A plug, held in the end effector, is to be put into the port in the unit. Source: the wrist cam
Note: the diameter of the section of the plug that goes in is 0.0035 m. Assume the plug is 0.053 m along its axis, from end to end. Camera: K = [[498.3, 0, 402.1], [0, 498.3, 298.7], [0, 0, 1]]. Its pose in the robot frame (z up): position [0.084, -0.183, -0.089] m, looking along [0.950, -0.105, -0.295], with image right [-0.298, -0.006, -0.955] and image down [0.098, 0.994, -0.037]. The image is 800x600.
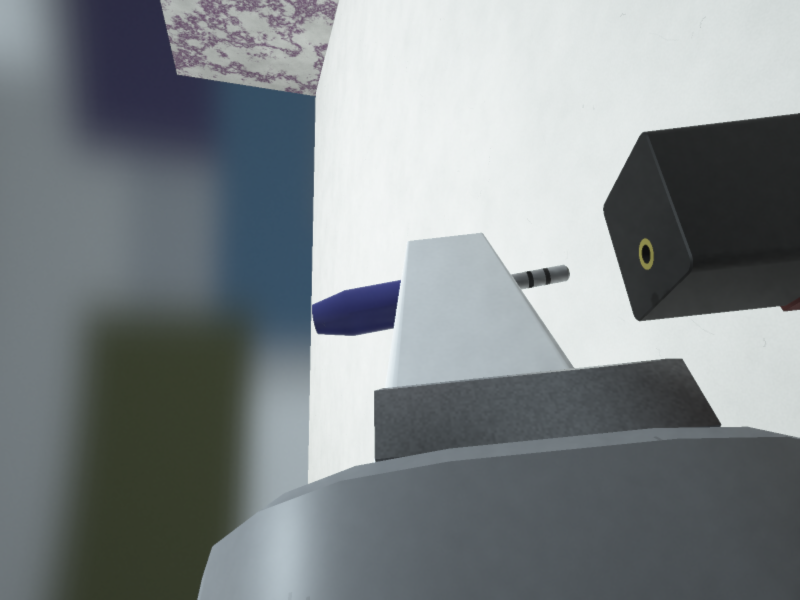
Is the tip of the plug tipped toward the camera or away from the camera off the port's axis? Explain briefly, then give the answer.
Tip at (567, 272)
50 mm back along its center line: (328, 316)
If it were straight, that would be at (328, 299)
The difference has a component of 2.4 px toward the camera
At about 0.88 px/mm, that's 2.4 / 0.88 = 2.7 mm
Its back end leans asin(2.7 / 50) = 3° that way, so its tip points away from the camera
Answer: away
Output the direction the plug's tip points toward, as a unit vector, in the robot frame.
[-0.29, -0.19, -0.94]
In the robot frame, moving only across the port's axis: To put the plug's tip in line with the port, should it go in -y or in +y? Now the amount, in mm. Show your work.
Move down in the image ≈ -2.0 mm, along [0.09, 0.98, -0.15]
Move away from the camera ≈ 2.1 mm, along [0.94, -0.13, -0.32]
y: -2.0 × 0.98 + 2.1 × -0.13 = -2.2 mm
Answer: -y, 2.2 mm
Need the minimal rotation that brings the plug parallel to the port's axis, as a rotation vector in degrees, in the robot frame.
[4, 2, -2]
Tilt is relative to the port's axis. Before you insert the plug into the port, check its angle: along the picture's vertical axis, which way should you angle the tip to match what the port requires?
Down
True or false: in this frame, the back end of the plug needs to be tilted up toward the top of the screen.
True
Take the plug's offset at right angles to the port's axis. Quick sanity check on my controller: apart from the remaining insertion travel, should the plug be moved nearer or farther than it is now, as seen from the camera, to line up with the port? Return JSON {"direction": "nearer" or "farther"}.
{"direction": "farther"}
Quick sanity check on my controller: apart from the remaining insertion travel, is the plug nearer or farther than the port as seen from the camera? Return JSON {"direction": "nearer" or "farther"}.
{"direction": "nearer"}
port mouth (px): (646, 254)
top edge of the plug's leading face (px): (566, 266)
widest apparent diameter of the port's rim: 19 px
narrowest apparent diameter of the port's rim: 9 px
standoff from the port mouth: 17.3 mm
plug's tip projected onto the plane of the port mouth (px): (651, 263)
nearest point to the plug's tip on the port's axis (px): (563, 263)
